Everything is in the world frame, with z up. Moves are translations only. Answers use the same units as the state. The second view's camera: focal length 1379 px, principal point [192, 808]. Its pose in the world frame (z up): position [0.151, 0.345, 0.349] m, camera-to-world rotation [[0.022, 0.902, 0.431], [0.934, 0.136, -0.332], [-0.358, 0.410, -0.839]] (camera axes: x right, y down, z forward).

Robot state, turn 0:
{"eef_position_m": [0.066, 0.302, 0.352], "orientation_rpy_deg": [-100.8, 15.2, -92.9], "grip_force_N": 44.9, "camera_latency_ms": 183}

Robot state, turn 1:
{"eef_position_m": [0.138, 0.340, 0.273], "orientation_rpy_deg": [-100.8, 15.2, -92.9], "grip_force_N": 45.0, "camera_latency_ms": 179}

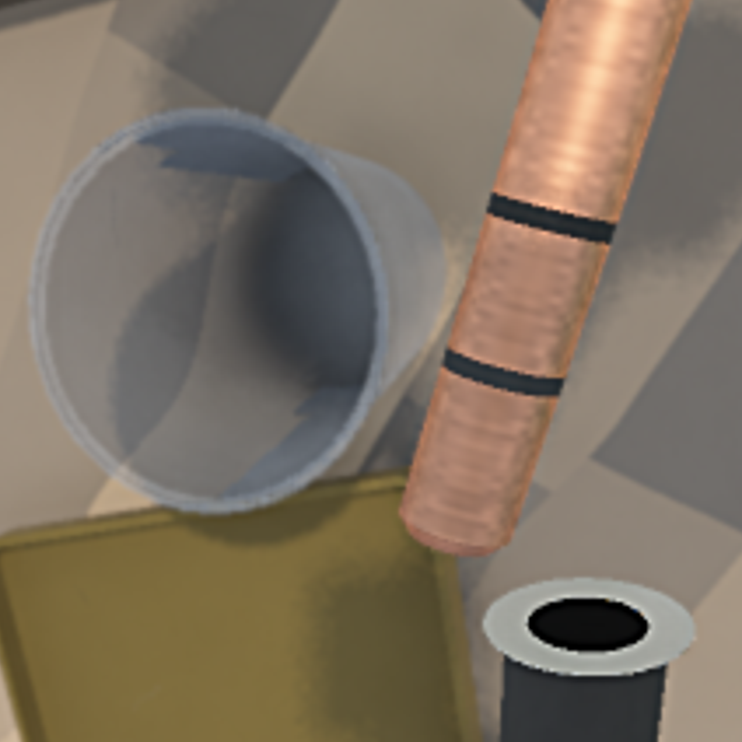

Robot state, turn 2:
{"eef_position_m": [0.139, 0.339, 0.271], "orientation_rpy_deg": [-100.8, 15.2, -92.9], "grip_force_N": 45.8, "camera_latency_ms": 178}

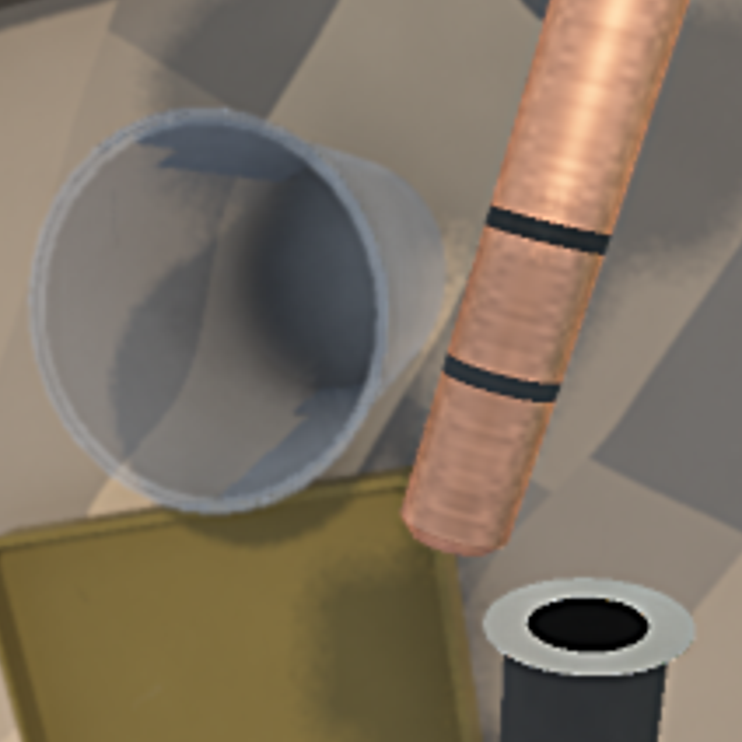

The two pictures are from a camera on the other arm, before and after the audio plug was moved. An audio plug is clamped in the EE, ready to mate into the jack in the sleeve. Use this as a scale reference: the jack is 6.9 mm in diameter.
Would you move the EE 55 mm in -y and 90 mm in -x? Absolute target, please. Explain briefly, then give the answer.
Now at [0.139, 0.339, 0.271]
Move by [-0.090, -0.055, 0.000]
x: 0.139 - 0.090 = 0.049
y: 0.339 - 0.055 = 0.284
z: 0.271 + 0.000 = 0.271
Answer: [0.049, 0.284, 0.271]
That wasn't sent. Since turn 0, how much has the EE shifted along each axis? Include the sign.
[0.073, 0.037, -0.081]
